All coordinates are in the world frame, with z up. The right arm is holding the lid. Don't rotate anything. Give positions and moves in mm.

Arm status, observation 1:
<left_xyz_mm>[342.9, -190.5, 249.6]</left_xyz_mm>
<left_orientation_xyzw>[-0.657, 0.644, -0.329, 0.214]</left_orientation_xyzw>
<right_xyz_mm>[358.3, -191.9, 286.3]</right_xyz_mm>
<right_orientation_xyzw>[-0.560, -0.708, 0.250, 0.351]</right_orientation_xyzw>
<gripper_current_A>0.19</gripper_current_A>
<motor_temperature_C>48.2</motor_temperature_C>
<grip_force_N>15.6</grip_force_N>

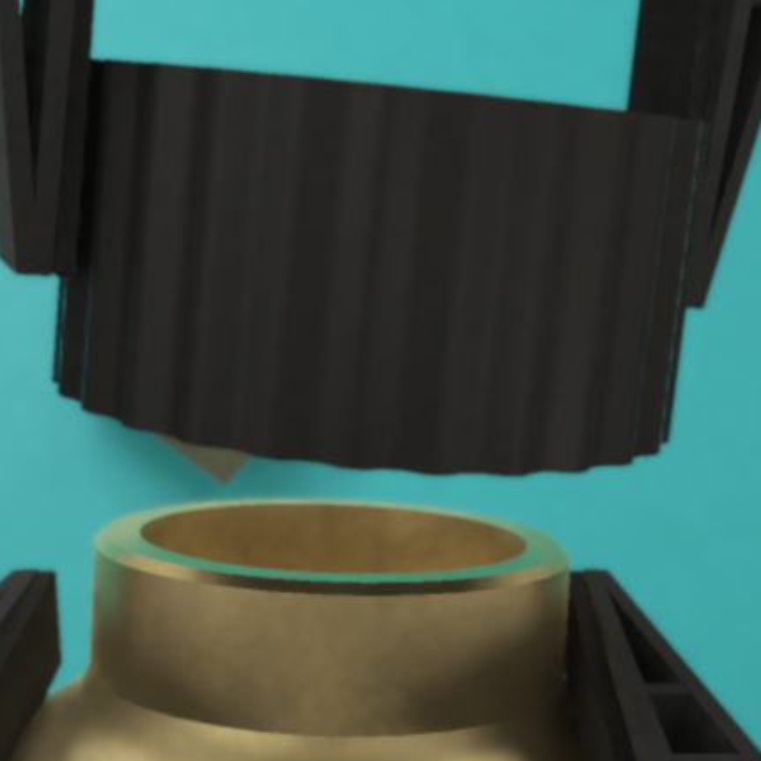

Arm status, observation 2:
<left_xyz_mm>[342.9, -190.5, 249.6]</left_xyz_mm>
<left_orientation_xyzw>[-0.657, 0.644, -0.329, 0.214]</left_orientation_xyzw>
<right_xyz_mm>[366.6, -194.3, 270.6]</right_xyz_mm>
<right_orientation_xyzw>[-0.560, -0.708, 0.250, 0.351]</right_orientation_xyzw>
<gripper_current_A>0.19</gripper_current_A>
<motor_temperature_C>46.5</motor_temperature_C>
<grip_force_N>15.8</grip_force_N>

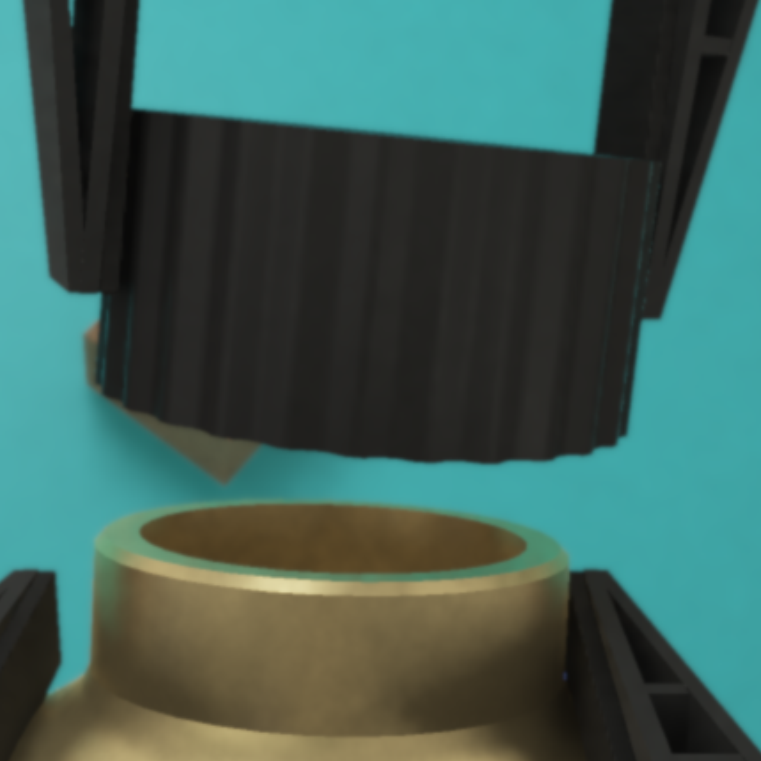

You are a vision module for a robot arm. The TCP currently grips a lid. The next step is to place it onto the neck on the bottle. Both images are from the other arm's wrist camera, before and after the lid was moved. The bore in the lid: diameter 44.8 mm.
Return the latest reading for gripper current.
0.19 A
